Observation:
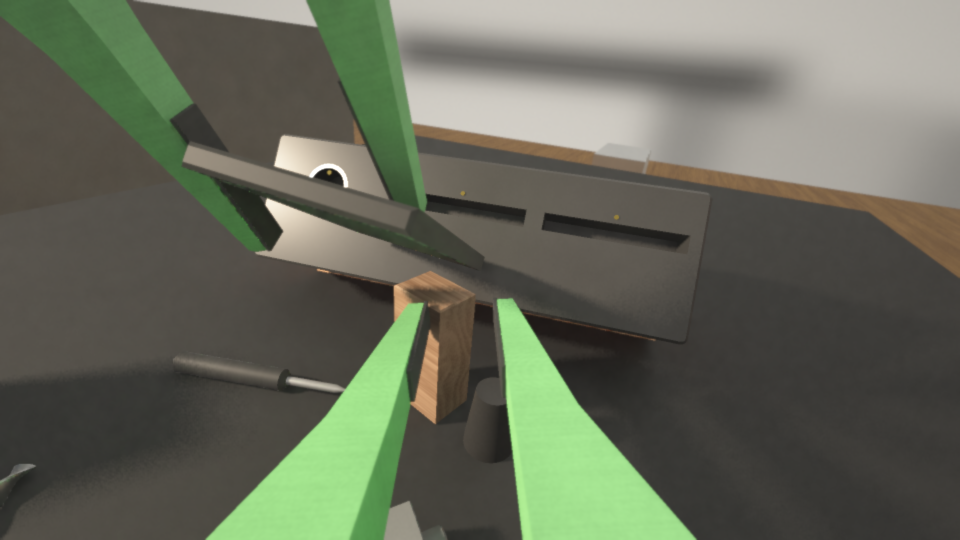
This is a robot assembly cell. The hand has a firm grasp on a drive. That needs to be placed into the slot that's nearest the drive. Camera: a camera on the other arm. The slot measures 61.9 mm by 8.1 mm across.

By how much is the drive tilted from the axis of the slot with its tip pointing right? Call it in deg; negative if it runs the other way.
-1
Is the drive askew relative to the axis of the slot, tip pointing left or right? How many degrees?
1° left
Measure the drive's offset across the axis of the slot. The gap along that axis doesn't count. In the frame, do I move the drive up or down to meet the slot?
up
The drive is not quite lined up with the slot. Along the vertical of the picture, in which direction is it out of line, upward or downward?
Downward
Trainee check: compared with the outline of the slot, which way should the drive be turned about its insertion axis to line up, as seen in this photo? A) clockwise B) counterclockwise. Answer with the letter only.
B
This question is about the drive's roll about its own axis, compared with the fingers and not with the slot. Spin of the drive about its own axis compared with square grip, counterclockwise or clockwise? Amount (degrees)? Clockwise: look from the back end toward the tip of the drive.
25° clockwise
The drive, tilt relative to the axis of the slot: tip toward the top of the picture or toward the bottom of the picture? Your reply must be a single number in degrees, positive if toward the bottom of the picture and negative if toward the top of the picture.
0
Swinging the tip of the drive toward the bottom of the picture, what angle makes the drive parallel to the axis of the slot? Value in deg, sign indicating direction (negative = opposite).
0
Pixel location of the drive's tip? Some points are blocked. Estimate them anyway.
(420, 244)
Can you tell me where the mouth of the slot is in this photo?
(460, 207)
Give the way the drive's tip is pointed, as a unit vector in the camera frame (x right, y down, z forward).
[0.16, 0.08, 0.98]
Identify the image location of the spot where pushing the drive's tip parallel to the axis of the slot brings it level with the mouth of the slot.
(426, 247)
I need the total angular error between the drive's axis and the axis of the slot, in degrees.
1
